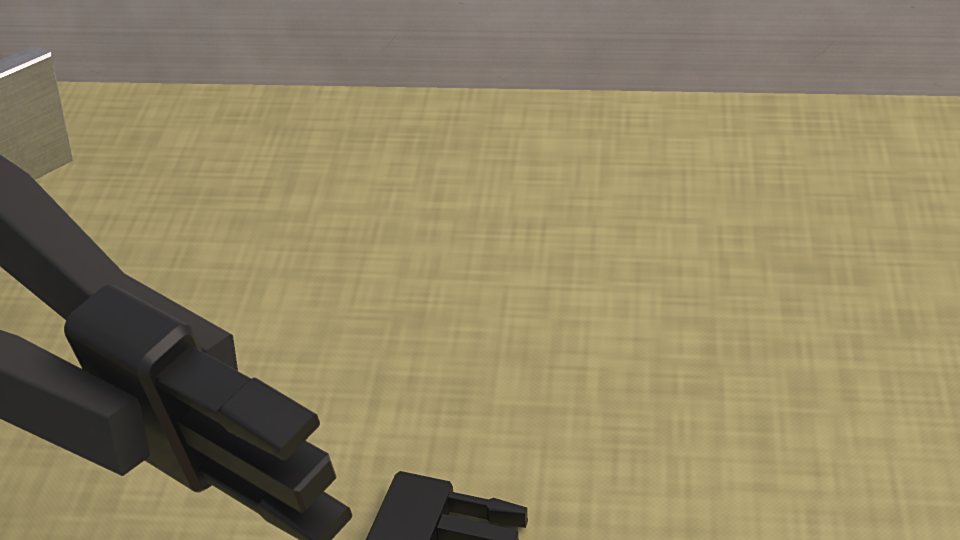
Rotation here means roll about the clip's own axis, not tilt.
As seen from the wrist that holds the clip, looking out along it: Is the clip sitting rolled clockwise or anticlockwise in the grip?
clockwise

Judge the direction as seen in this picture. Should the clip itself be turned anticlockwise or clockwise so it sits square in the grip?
clockwise

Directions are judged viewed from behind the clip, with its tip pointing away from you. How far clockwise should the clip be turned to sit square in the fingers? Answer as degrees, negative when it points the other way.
-12.8

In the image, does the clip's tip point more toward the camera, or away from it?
toward
